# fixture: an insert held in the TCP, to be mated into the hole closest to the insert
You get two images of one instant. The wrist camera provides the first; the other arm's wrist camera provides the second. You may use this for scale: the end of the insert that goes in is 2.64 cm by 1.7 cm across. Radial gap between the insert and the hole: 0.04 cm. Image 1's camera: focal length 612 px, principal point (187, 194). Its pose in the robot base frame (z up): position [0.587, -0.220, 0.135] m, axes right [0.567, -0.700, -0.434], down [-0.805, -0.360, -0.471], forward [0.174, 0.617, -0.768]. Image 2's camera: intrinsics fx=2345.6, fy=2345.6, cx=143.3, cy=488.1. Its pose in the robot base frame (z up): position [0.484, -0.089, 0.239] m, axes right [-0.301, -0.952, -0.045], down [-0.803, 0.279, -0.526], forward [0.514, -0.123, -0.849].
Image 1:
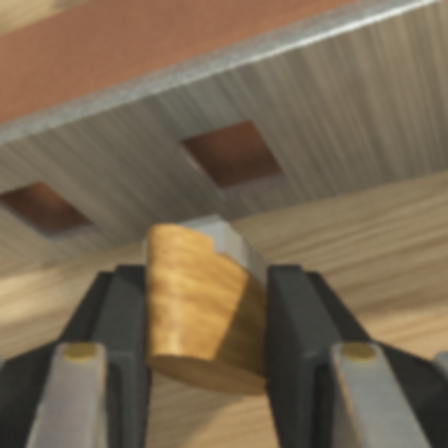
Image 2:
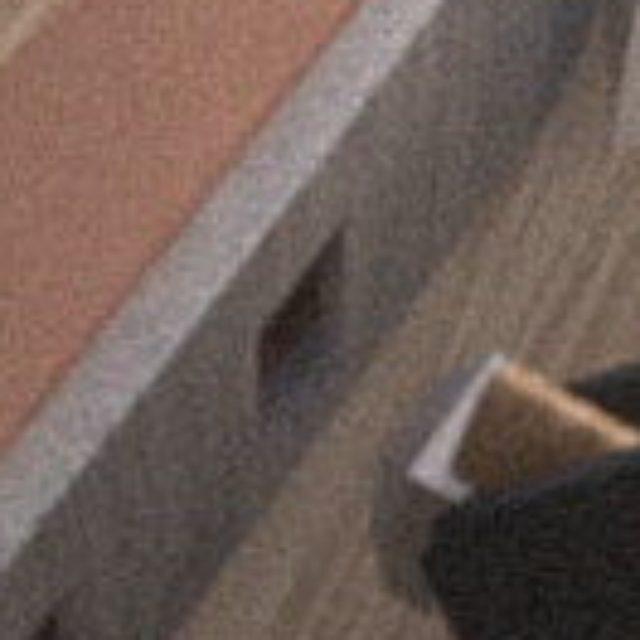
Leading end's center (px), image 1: (210, 233)
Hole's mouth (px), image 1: (235, 164)
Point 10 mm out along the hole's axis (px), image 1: (237, 202)
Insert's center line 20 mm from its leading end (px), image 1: (214, 325)
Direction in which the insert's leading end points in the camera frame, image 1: [-0.02, -0.89, 0.46]
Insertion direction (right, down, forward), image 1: [0.00, -0.85, 0.53]
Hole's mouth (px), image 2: (300, 349)
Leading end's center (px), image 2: (400, 453)
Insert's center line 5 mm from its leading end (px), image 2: (441, 477)
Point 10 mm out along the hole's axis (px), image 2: (380, 389)
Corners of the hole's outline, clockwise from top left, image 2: (345, 217), (339, 363), (258, 474), (257, 333)
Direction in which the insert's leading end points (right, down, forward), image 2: [-0.83, -0.49, 0.26]
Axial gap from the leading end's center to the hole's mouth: 16.1 mm
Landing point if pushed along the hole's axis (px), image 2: (270, 388)
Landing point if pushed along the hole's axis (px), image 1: (208, 170)

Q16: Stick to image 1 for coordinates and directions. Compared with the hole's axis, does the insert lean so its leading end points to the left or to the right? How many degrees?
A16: Left, 1°

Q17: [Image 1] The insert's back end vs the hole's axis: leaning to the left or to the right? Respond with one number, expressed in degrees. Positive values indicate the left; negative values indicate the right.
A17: -1

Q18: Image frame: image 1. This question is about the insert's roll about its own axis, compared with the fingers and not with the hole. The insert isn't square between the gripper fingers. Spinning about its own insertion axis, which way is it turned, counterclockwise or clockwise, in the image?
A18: counterclockwise

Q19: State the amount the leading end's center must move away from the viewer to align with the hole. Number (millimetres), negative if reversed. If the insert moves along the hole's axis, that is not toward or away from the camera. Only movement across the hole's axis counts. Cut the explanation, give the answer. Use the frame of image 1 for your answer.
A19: -1.9

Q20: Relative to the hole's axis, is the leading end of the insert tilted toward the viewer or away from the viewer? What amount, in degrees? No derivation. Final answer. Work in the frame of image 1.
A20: Toward, 4°

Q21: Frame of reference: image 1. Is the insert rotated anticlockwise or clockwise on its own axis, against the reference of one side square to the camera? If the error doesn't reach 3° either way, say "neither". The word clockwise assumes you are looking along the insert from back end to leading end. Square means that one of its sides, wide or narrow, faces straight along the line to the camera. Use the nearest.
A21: Anticlockwise

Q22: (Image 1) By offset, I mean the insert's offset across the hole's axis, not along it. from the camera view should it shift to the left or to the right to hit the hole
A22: to the right

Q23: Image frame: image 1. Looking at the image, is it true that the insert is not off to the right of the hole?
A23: Yes

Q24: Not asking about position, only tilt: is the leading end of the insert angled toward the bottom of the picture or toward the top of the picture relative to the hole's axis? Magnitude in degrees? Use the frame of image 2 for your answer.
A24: Up, 3°

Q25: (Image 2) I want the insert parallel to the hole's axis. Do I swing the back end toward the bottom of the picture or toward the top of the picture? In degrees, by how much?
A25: Up, 3°

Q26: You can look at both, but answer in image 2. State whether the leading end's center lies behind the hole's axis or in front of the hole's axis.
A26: In front

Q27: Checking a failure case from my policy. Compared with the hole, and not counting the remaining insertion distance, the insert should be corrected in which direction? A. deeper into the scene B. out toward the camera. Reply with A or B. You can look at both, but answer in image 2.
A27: A
